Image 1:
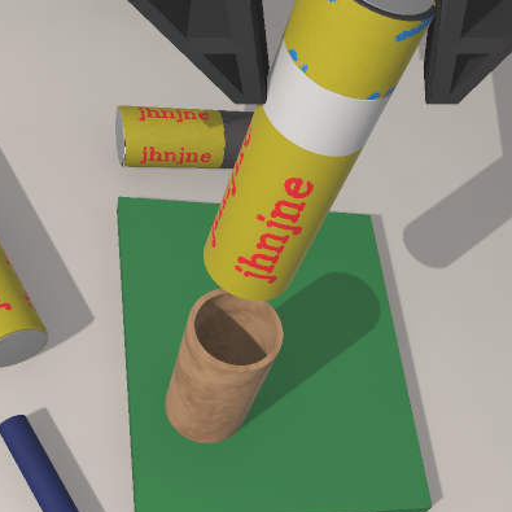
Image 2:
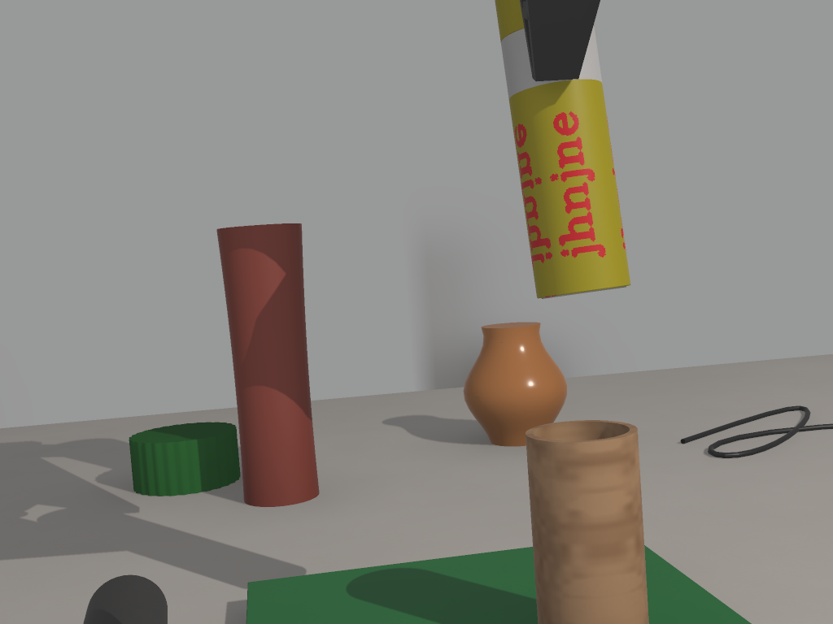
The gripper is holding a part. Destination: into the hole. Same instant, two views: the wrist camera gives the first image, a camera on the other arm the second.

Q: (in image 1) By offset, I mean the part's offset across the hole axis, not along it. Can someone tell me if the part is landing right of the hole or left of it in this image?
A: It's landing left of it.
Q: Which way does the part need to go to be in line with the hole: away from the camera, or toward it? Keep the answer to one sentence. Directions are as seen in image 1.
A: It needs to go away from the camera.
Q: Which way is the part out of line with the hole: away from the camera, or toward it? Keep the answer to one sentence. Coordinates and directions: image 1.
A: It is out of line toward the camera.
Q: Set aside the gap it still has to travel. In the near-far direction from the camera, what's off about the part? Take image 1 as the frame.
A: It's too near the camera.
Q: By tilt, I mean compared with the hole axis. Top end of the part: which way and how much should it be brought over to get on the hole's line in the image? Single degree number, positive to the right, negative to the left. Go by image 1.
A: -3°
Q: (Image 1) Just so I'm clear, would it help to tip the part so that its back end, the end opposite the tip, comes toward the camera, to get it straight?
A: Yes
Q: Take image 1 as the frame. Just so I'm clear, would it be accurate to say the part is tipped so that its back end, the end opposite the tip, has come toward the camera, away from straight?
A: No
